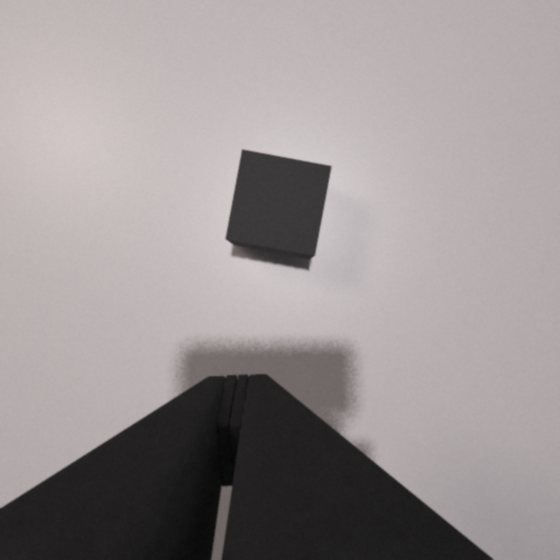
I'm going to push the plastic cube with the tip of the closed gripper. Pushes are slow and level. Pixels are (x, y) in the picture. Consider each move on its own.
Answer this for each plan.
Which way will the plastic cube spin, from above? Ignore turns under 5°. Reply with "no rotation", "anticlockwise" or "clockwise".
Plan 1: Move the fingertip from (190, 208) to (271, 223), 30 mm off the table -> anticlockwise
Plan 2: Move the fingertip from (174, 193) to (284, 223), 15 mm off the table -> anticlockwise
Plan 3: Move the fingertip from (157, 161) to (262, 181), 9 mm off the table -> clockwise
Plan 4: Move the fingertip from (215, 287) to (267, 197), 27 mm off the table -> clockwise
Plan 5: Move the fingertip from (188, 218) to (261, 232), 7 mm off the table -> anticlockwise
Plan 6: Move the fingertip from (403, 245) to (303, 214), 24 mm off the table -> no rotation
